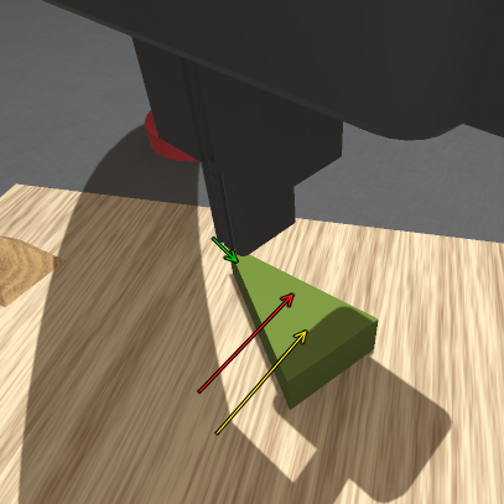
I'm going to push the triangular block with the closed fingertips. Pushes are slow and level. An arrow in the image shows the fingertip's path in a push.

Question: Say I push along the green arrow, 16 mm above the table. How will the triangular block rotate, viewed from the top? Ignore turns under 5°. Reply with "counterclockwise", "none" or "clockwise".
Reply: none
